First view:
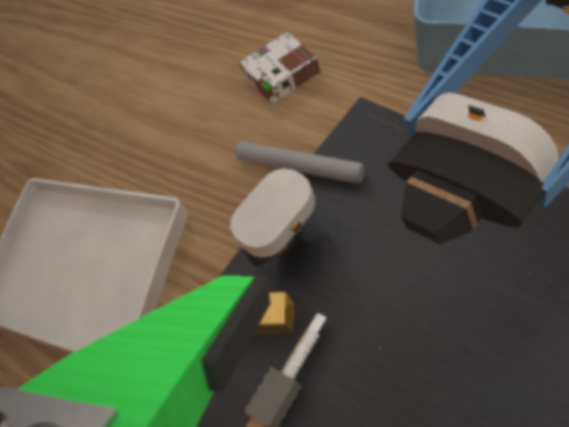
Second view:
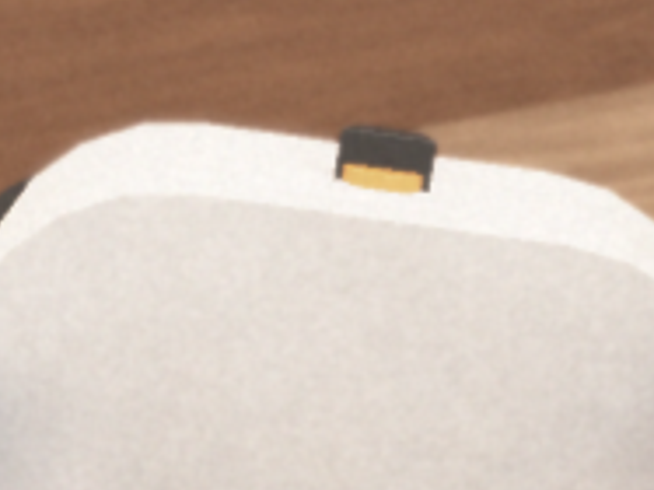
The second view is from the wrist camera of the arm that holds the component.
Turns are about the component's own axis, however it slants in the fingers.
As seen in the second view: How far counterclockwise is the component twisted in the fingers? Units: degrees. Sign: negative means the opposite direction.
-11

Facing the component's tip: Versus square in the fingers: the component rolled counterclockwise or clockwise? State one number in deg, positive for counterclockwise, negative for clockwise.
11

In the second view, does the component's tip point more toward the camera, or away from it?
away

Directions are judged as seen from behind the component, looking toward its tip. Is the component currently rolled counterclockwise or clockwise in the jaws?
clockwise
